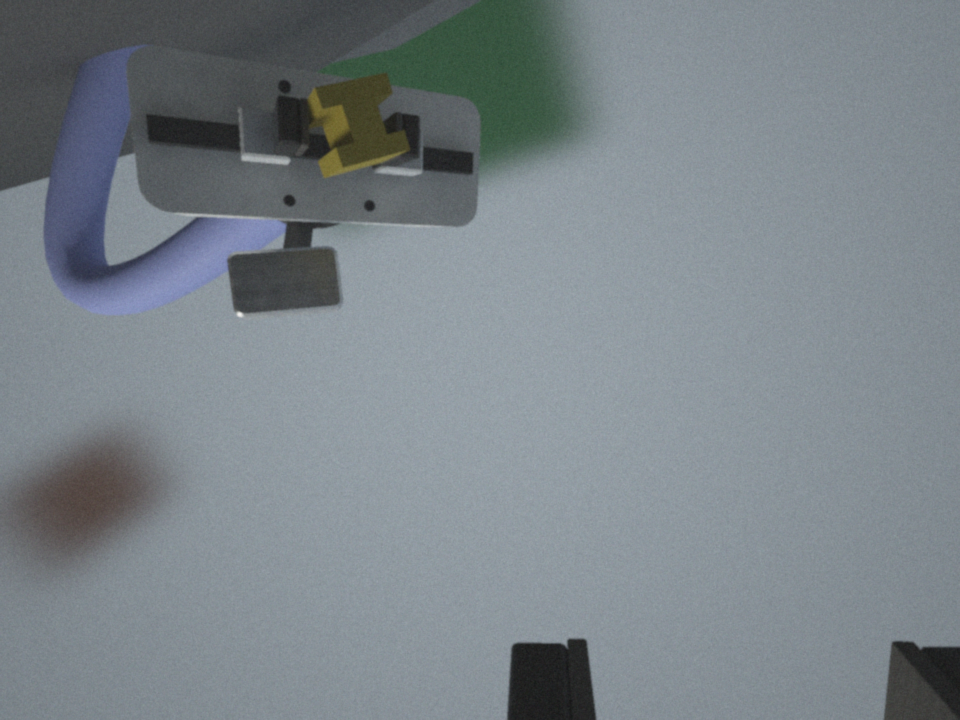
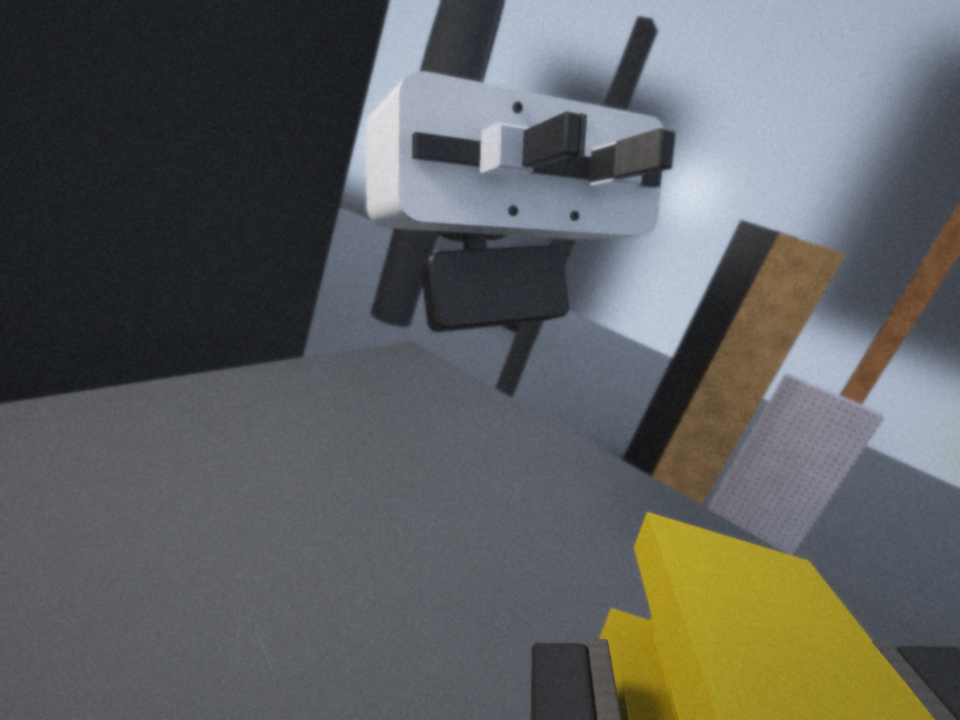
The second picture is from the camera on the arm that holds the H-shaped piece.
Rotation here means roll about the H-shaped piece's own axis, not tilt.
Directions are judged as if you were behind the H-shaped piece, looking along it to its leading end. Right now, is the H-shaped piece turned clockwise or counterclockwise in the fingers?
Clockwise
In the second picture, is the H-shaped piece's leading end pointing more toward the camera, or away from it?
Away
